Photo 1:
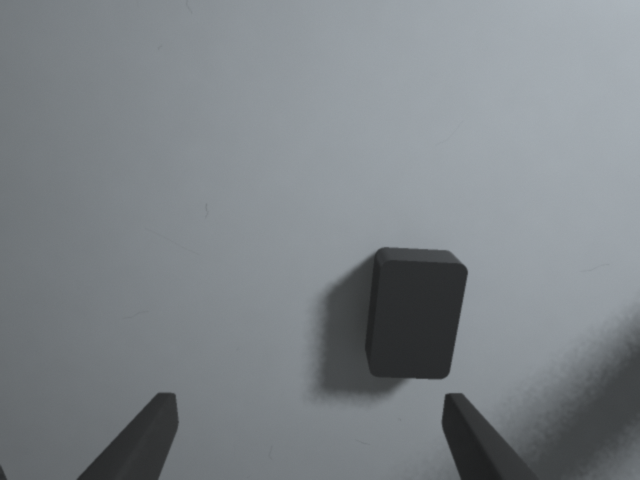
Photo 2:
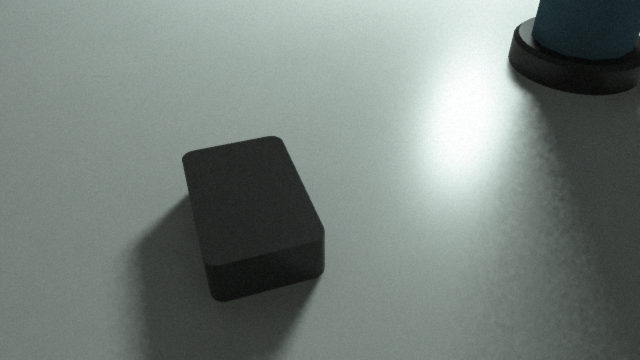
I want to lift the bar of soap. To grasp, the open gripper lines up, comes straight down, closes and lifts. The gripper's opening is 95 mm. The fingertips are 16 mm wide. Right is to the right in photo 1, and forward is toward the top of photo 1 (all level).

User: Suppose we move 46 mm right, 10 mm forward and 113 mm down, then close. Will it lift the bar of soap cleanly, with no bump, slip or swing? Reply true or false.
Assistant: true

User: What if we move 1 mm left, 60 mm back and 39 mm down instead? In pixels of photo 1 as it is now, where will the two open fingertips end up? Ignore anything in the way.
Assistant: [213, 454] and [405, 454]

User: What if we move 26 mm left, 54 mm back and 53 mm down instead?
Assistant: [171, 421] and [352, 421]

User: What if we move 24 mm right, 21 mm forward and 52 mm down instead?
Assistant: [259, 291] and [462, 292]

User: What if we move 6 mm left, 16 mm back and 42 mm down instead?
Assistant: [198, 373] and [400, 374]

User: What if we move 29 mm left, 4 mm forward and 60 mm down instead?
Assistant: [156, 316] and [347, 317]

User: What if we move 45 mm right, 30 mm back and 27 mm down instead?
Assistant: [307, 420] and [518, 420]

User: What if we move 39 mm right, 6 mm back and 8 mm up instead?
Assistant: [285, 438] and [561, 437]

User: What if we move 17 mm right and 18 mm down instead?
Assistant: [234, 376] and [470, 376]
